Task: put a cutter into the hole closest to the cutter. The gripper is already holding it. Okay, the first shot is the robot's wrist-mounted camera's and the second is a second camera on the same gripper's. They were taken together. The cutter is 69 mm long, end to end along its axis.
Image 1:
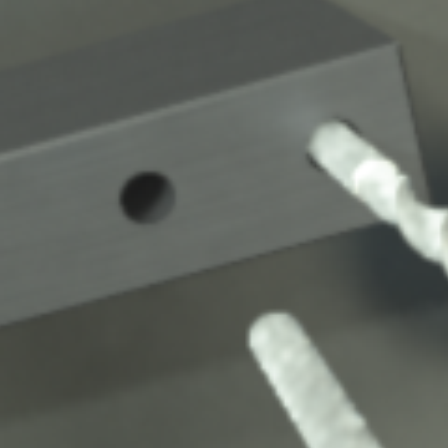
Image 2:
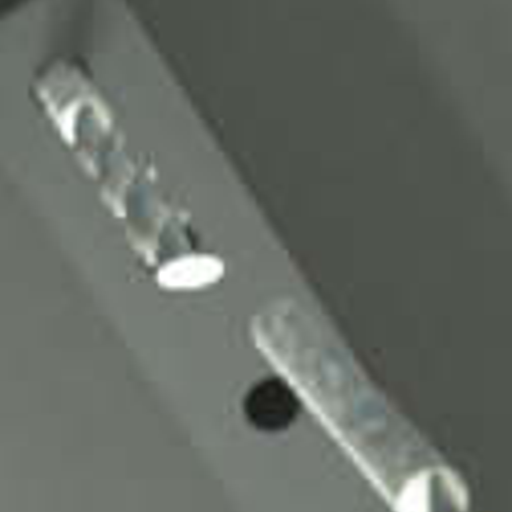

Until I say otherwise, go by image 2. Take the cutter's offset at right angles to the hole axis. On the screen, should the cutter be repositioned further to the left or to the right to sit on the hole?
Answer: It should be repositioned further to the left.

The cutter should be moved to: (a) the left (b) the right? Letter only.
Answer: a

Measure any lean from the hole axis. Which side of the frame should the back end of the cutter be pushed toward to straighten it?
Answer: Left

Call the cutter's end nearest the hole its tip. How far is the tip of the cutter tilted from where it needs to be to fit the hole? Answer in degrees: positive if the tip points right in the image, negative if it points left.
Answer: -2.8°

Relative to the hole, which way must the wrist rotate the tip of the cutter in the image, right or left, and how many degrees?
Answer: Right, 2.8 degrees

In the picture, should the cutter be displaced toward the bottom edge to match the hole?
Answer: Yes

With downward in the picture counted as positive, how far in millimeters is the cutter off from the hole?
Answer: -4.7 mm
